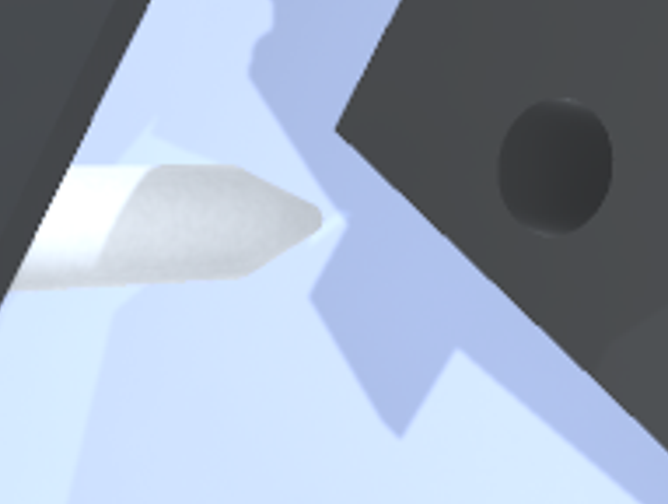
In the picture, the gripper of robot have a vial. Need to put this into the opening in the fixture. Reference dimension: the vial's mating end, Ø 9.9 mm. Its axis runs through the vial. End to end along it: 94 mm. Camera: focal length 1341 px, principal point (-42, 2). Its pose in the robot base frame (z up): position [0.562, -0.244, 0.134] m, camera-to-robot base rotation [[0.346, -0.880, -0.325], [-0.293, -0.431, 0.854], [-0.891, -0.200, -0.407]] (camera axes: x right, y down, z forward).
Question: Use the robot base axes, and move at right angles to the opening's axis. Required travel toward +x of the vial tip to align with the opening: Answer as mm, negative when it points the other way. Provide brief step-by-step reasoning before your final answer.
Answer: Move toward the bottom of the picture ≈ -8.0 mm, along [-0.90, -0.43, 0.00]
Move further from the camera ≈ -20.4 mm, along [-0.43, 0.90, 0.00]
x: -8.0 × -0.9 + -20.4 × -0.43 = 16.0 mm
Answer: 16.0
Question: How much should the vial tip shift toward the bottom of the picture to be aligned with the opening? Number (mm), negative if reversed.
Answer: -8.0
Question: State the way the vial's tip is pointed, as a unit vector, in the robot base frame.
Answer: [0.15, 0.07, -0.99]
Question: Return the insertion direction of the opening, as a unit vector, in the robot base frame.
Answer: [0.00, 0.00, -1.00]
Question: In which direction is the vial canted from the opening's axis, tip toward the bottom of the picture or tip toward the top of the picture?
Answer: Up
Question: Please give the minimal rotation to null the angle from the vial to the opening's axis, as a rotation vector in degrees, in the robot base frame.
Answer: [-4, 8, 0]
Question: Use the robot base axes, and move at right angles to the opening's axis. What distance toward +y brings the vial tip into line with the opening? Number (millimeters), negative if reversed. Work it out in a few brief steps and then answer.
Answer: Move toward the bottom of the picture ≈ -8.0 mm, along [-0.90, -0.43, 0.00]
Move further from the camera ≈ -20.4 mm, along [-0.43, 0.90, 0.00]
y: -8.0 × -0.43 + -20.4 × 0.9 = -14.9 mm
Answer: -14.9
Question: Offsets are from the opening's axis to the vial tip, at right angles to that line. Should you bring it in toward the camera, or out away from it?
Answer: In toward the camera
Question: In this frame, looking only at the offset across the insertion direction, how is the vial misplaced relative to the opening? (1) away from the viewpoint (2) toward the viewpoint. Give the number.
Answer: 1
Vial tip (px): (313, 218)
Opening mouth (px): (552, 166)
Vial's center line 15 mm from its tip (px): (173, 223)
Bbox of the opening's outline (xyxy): [497, 98, 612, 235]
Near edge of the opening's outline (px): (612, 174)
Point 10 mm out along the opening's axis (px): (458, 146)
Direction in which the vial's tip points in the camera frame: [0.91, 0.04, 0.42]
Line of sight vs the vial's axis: 51°
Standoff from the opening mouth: 5.1 mm
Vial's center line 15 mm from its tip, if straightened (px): (176, 194)
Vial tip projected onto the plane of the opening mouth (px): (357, 226)
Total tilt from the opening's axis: 9°
